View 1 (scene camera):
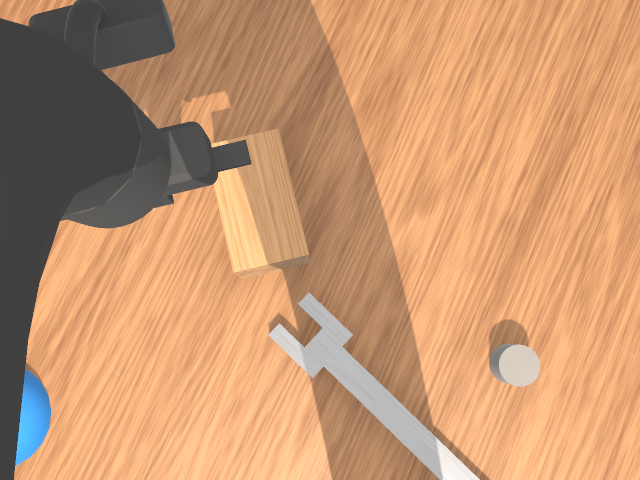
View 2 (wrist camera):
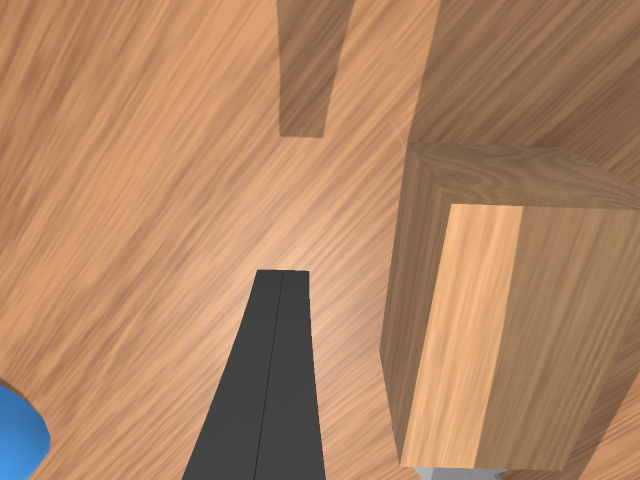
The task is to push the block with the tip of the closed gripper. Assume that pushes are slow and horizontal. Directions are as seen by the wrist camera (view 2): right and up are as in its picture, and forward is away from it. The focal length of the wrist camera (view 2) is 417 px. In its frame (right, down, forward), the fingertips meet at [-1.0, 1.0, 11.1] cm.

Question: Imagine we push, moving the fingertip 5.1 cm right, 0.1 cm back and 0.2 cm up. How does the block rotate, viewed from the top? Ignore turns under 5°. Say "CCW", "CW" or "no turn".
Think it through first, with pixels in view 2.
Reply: The push goes from [283, 278] to [476, 272].
In view 2, it goes mostly right.
The center of mass is at [483, 303]. Projected to the push's height, it's at [499, 332].
The push's line passes above the center of mass.
Pushing right, above the center of mass, turns it clockwise.
Answer: CW
